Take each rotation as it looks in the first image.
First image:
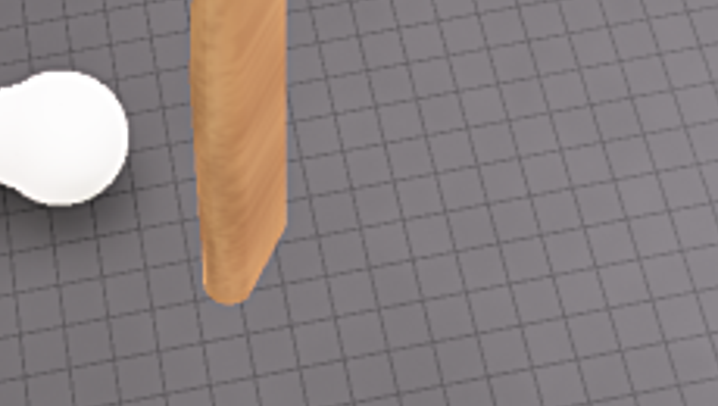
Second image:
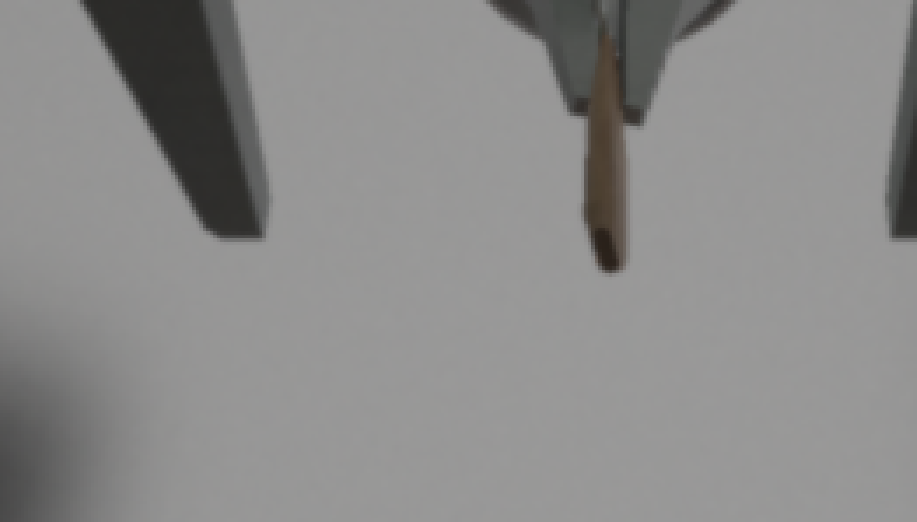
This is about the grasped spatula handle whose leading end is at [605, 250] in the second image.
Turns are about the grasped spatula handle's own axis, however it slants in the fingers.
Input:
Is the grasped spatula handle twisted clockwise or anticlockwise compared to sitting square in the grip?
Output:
Clockwise

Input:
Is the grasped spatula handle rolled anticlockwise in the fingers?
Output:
No

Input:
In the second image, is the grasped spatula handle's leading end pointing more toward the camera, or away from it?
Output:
Toward
